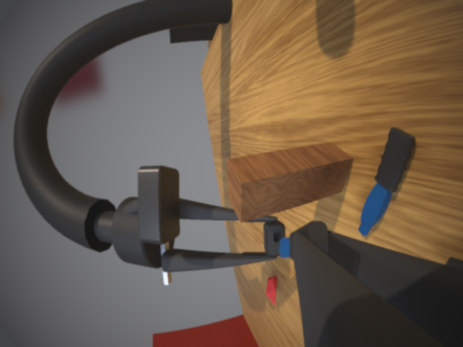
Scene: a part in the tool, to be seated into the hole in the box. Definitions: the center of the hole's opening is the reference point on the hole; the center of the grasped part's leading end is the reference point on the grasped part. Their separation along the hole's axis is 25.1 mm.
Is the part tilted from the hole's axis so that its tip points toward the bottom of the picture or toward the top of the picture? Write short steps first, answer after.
Tip at (282, 249)
50 mm back along its center line: (298, 245)
If it were straight, that would be at (299, 272)
The difference has a component of 25.7 px toward the top of the picture
At about 1.55 px/mm, that's 25.7 / 1.55 = 16.6 mm
Its rear end leans asin(16.6 / 50) = 19° that way, so its tip points toward the bottom of the picture
=> down

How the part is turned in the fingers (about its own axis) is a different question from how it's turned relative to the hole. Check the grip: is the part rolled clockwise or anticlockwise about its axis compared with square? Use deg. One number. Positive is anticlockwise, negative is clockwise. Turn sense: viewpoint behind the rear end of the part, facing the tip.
0

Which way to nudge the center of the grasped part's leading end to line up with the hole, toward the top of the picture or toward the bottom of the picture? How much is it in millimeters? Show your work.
Tip at (282, 249), hole at (277, 237)
Gap along the axis ≈ 25.1 mm
Pushed straight in, it lands at (277, 242)
Its miss has a component of 5.1 px toward the bottom of the picture
Scale that way ≈ 1.01 px/mm
Offset = 5.1 / 1.01 = 5.0 mm
=> up, 5.0 mm

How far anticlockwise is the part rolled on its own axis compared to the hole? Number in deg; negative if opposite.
-4

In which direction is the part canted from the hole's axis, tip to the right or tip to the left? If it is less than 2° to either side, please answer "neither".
neither

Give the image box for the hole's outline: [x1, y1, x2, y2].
[273, 231, 280, 242]
